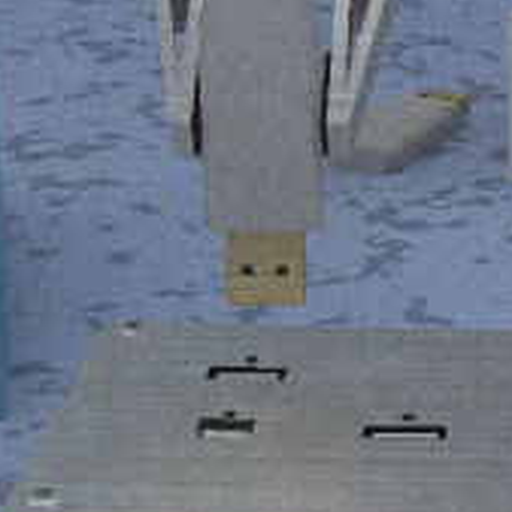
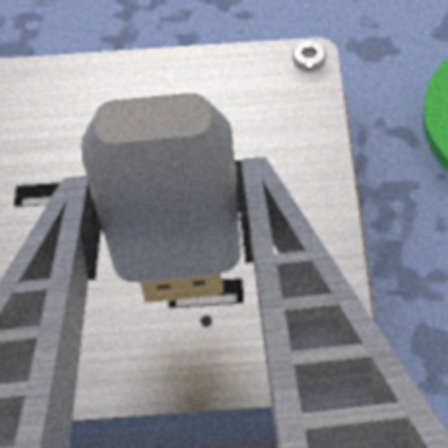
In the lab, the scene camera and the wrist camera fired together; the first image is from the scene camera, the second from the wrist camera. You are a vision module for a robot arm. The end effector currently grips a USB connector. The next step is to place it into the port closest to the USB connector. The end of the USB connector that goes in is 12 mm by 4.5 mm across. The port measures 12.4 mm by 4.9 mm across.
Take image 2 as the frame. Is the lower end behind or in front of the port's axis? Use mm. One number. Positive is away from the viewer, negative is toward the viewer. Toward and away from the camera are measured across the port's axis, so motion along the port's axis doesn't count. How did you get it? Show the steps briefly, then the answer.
Image 2: lower end at (183, 286), port at (205, 293)
Image 1: lower end at (267, 303), port at (246, 373)
Let g be the gap along the axis, d the offset away from image 2's camera, and s the offset to the right in image 2
s ≈ -3.4 mm
In image 2 it looks 1.5 mm out along the axis: 0.54 g + 0.84 d + 0.01 s = 1.5
In image 1 it looks 10.7 mm out along the axis: 0.93 g - 0.37 d + 0.02 s = 10.7
Solving: g = 9.8 mm, d = -4.5 mm
Answer: -4.5

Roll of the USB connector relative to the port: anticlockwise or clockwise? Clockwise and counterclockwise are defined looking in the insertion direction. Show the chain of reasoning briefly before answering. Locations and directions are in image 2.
Across its lower end, its midline runs from (144, 290) to (221, 281)
Matched to the port, that would run from (143, 288) to (222, 283)
So it's rolled about 3° anticlockwise
Answer: anticlockwise

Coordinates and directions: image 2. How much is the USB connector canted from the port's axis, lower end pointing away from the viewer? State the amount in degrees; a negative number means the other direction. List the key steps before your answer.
If it were straight, the USB connector would be seen about 33° from end-on
It's seen about 23° from end-on
Its tail end leans 33 - 23 = 10° toward the viewer, so its lower end points away from the viewer
Answer: 10

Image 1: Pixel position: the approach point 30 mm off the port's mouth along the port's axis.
(238, 190)

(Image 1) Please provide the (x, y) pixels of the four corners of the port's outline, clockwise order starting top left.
(209, 366), (288, 367), (284, 379), (204, 378)

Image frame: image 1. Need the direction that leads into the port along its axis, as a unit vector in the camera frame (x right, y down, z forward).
[0.00, 0.93, 0.36]

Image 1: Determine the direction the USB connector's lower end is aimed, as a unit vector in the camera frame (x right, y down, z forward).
[0.01, 0.98, 0.20]

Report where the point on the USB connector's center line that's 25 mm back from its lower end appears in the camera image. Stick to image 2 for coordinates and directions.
(169, 213)

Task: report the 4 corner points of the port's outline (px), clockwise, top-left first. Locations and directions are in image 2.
(167, 282), (243, 277), (244, 303), (167, 308)

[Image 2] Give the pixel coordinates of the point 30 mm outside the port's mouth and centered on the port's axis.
(190, 179)

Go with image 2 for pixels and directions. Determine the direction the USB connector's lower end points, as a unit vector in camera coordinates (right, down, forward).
[0.02, 0.55, 0.84]

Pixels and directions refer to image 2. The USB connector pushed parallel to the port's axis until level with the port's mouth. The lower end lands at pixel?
(188, 319)

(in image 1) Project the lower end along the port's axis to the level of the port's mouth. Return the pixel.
(269, 362)
